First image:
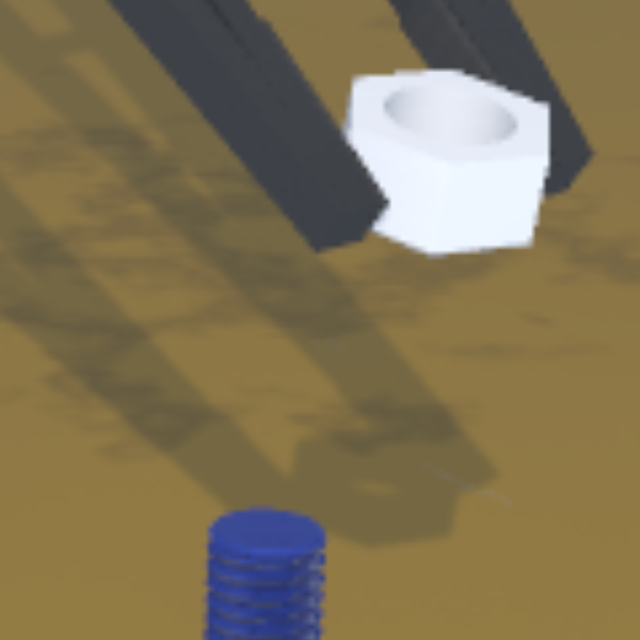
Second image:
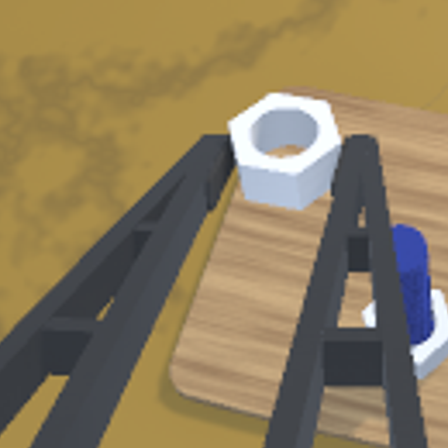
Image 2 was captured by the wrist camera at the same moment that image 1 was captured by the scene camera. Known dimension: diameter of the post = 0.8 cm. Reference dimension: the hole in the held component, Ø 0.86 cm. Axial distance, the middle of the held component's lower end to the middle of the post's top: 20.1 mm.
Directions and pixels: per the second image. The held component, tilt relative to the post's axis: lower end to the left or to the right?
left
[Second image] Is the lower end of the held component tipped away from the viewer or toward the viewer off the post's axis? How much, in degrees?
toward, 11.2°
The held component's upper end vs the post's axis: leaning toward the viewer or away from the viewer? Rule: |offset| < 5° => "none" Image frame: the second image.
away
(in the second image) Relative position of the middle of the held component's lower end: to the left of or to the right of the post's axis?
left
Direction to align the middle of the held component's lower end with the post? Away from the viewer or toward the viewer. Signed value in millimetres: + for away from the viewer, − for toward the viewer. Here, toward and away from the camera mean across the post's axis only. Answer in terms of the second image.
-3.1
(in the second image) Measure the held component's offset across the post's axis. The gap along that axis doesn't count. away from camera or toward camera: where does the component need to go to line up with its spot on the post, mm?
toward camera, 3.1 mm
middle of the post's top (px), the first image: (267, 529)
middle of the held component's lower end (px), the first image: (431, 207)
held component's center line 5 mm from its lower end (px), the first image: (445, 140)
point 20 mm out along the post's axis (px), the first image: (278, 243)
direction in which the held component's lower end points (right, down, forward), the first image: [-0.06, 0.86, 0.51]
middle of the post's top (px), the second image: (399, 247)
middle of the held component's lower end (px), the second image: (289, 169)
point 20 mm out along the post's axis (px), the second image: (391, 173)
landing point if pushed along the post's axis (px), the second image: (307, 244)
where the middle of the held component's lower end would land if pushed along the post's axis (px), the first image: (416, 489)
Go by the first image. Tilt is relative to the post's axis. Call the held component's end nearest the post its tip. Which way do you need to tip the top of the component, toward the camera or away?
away
